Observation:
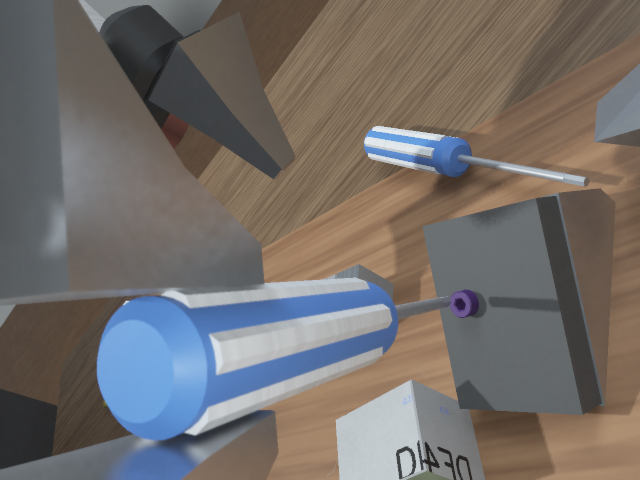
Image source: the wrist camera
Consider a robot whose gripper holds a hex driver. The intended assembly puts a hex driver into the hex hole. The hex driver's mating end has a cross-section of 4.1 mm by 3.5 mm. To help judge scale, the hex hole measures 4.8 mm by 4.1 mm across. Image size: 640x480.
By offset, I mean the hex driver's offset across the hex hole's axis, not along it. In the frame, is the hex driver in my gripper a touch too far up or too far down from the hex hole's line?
up

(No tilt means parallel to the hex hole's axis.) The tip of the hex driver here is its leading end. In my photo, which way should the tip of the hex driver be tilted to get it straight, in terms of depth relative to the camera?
Toward the camera

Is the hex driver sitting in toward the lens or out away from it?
in
